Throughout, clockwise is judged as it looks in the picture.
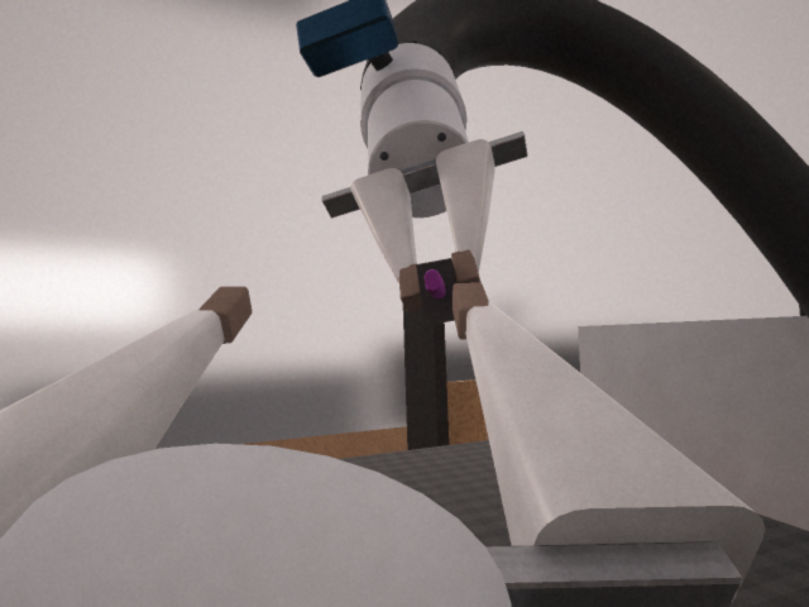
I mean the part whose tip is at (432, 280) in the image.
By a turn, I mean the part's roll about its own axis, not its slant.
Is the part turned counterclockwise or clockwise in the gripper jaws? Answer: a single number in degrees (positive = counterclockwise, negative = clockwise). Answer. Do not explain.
-5
